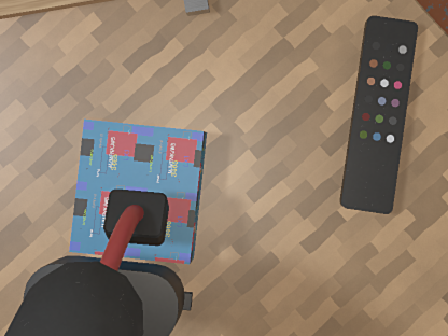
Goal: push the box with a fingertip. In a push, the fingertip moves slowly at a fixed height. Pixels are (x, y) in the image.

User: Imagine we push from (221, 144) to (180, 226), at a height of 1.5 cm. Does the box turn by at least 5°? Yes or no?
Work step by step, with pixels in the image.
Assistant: In the image, it goes mostly down.
The center of mass is at (140, 190).
The push's line passes right of the center of mass.
Pushing down, right of the center of mass, turns it clockwise.
Answer: Yes
